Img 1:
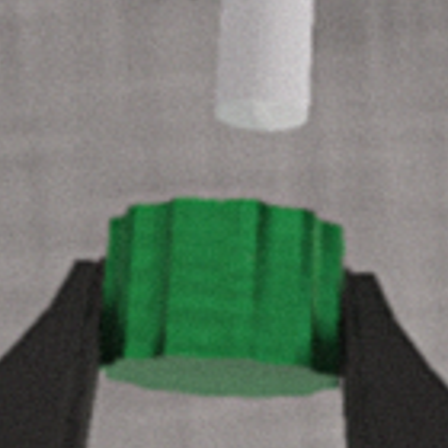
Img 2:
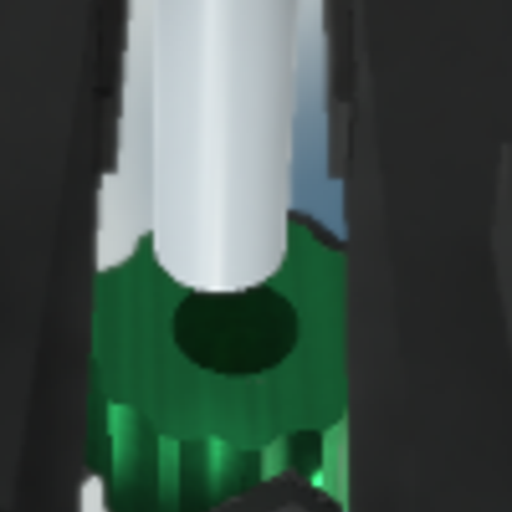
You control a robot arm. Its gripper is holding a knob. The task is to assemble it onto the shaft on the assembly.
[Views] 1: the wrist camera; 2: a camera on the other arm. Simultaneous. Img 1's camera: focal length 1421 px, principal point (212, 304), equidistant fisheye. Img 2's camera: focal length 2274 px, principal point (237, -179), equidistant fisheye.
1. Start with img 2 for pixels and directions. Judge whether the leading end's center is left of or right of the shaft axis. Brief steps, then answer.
Leading end at (236, 326), shaft at (219, 242)
Gap along the axis ≈ 10.6 mm
Pushed straight on, it lands at (239, 216)
Its miss has a component of 19.1 px right
Scale that way ≈ 15.99 px/mm
Offset = 19.1 / 15.99 = 1.2 mm
Final answer: Right
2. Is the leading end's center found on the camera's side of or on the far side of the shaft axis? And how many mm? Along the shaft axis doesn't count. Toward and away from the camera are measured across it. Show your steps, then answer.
Img 2: leading end at (236, 326), shaft at (219, 242)
Img 1: leading end at (227, 231), shaft at (261, 114)
Let g be the gap along the axis, d the offset away from img 2's camera, and s the offset to the right in img 2
s ≈ 1.2 mm
In img 2 it looks 5.6 mm out along the axis: 0.69 g - 0.73 d = 5.6
In img 1 it looks -2.4 mm across the axis (right is positive): -1.0 d - 0.05 s = -2.4
Solving: g = 10.6 mm, d = 2.3 mm
Final answer: Far side, 2.3 mm
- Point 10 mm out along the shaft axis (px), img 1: (255, 222)
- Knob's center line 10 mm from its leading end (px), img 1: (221, 343)
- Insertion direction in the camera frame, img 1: [0.06, -0.97, 0.22]
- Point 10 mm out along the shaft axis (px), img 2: (217, 347)
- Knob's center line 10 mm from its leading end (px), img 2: (232, 420)
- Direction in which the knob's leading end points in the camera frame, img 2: [0.02, -0.81, -0.59]
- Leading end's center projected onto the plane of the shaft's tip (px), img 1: (234, 117)
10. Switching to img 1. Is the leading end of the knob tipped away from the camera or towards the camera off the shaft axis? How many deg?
0°
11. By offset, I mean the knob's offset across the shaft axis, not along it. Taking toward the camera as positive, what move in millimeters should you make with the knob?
1.1 mm
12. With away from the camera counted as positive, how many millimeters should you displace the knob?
-1.1 mm
